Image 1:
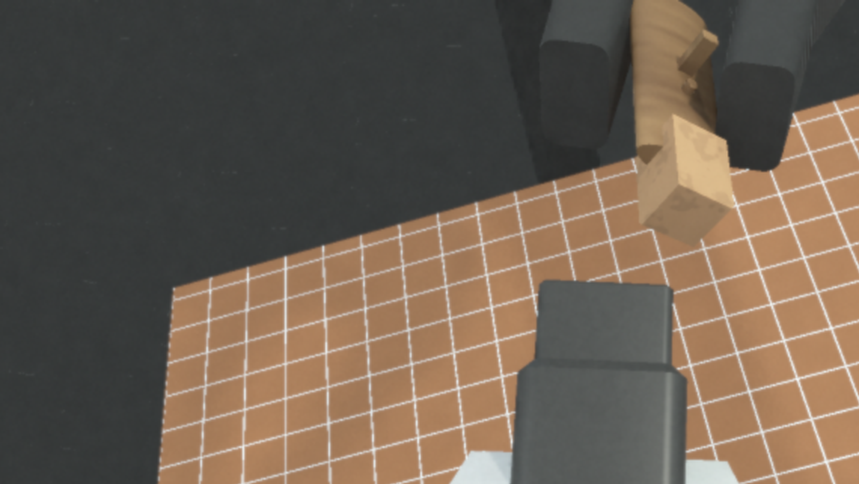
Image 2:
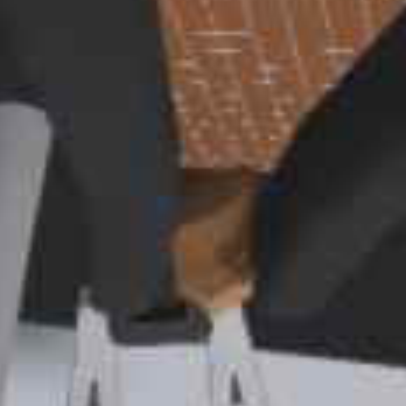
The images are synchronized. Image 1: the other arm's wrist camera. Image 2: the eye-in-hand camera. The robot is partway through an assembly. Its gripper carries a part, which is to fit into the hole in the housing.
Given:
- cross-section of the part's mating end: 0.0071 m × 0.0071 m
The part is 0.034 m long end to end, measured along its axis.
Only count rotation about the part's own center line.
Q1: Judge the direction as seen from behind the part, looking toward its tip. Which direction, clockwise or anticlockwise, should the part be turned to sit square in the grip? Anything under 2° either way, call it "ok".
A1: clockwise
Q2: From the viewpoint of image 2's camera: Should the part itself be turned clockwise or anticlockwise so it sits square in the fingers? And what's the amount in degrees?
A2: 32° clockwise
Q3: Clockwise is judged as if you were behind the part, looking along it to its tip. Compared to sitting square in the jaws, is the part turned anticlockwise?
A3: yes
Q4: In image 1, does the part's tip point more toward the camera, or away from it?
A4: toward
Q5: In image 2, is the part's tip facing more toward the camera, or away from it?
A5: away
